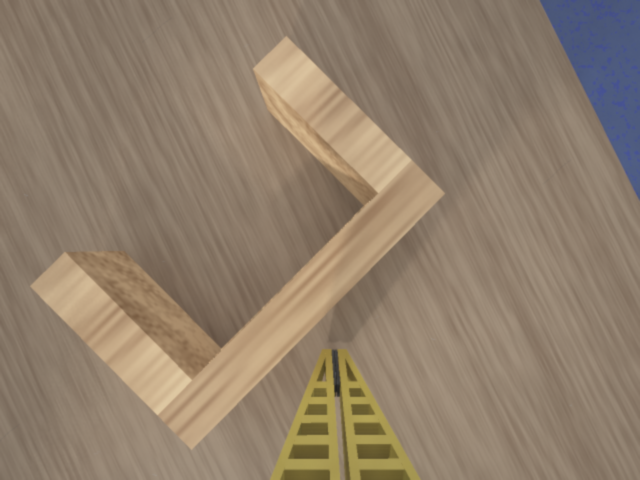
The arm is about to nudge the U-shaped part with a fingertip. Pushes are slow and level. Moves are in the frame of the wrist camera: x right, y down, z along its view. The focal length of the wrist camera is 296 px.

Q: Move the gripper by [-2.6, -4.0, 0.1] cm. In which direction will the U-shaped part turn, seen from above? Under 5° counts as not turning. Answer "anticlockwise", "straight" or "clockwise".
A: straight

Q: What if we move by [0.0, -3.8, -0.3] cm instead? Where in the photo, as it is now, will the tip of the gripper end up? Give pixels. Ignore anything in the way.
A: [334, 277]
